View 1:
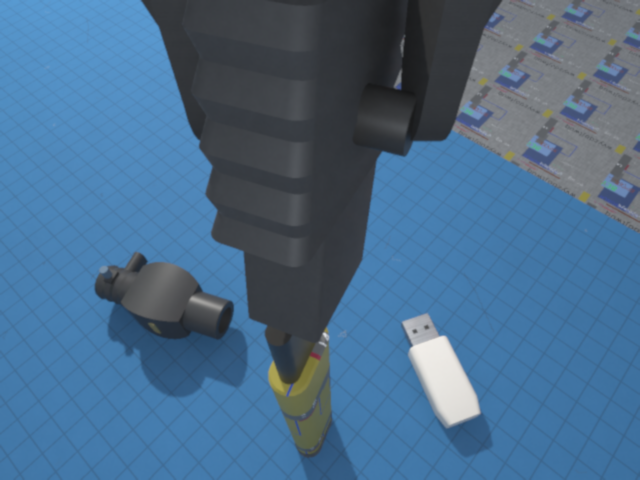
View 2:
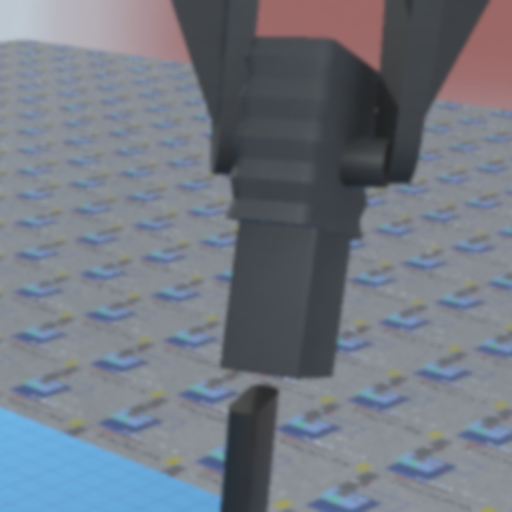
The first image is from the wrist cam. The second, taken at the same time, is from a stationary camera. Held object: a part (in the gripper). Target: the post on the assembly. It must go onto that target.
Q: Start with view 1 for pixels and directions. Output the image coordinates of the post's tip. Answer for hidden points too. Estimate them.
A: (290, 309)

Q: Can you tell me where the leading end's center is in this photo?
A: (309, 286)

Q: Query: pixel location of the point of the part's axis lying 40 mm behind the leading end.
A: (319, 61)

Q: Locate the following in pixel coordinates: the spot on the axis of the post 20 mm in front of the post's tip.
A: (278, 253)

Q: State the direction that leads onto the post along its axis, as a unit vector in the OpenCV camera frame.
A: [0.03, 0.53, 0.85]

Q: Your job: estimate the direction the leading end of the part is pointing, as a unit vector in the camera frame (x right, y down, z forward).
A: [-0.05, 0.75, 0.66]

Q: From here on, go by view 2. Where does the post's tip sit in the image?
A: (254, 398)

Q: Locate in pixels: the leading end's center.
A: (277, 373)

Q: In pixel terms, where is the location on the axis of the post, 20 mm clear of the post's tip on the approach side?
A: (265, 279)

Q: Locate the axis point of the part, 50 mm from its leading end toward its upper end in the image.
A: (319, 61)

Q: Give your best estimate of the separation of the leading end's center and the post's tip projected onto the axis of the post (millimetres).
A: 3.5 mm

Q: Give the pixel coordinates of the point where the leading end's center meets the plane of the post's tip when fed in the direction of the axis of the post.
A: (275, 393)

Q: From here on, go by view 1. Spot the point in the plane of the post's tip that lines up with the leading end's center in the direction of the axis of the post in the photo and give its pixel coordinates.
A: (310, 295)

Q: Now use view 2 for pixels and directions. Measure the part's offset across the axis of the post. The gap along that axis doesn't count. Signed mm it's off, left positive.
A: -3.2 mm

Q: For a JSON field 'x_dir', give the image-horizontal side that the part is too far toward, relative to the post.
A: right

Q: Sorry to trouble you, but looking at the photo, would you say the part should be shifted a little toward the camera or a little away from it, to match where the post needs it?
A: toward

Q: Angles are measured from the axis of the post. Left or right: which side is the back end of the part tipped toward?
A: Right

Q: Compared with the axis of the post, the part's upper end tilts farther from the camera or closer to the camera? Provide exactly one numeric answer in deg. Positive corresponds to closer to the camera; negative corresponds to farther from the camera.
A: -17.0

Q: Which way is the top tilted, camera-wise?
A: Away from the camera.

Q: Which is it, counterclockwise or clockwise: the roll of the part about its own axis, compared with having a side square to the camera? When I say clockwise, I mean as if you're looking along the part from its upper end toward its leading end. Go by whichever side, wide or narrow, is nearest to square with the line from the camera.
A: Clockwise

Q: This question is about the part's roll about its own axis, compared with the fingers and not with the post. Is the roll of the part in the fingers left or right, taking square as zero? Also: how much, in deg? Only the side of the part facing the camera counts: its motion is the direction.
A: Left, 23.1°

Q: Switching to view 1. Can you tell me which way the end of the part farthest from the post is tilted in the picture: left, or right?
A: Right

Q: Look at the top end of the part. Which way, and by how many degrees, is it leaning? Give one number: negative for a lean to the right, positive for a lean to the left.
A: -6.8°
